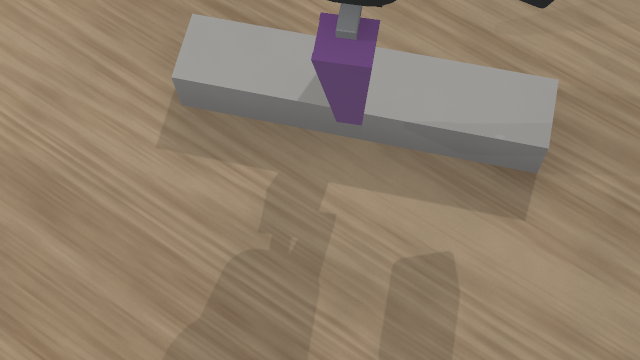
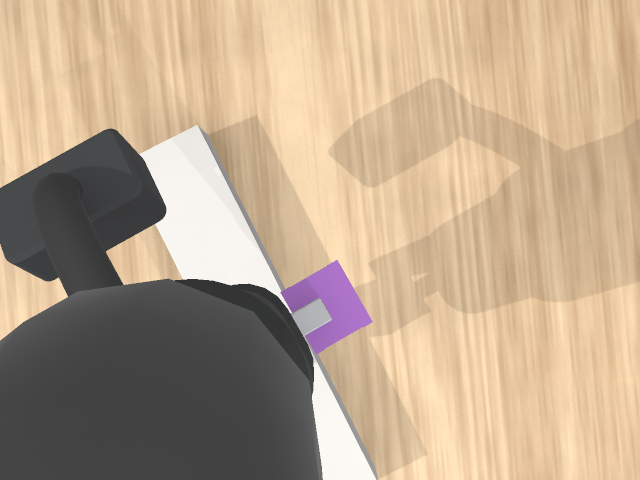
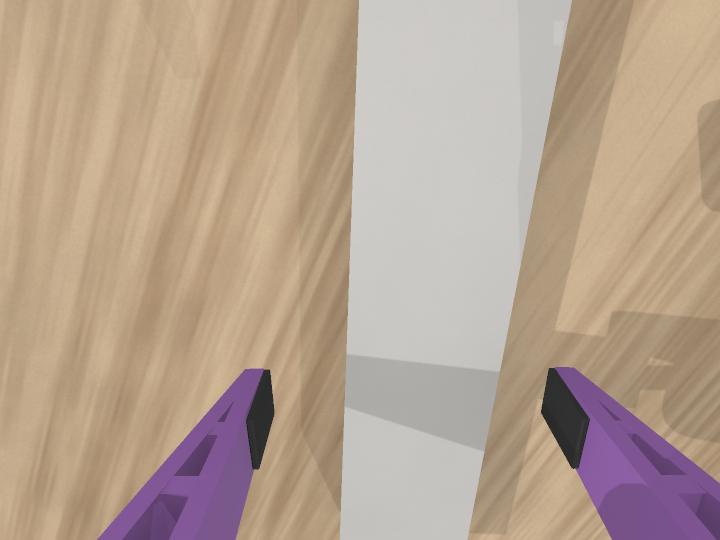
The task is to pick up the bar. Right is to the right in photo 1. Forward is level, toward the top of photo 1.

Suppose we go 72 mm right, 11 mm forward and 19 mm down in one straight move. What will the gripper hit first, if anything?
The bar
